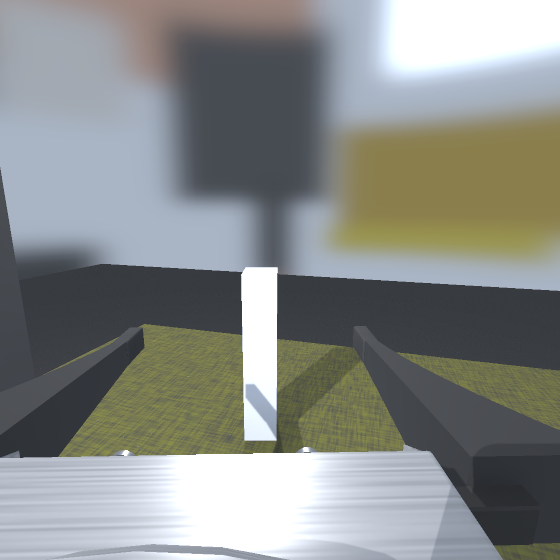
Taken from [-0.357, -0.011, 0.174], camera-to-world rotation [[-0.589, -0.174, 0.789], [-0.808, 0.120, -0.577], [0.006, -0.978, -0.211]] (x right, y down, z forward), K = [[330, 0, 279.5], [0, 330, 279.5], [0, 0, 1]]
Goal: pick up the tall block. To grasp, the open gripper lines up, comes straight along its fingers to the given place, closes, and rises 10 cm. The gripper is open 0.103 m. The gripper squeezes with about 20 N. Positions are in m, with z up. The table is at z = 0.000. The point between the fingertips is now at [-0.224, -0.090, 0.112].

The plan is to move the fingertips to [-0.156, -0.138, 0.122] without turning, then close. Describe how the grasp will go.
It's held firmly, and lifts cleanly.

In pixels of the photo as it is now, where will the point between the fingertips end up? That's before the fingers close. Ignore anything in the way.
[258, 280]

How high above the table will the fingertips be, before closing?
0.122 m

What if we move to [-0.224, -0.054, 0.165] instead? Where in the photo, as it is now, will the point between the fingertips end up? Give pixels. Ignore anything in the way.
[169, 231]

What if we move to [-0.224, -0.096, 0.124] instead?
[260, 311]
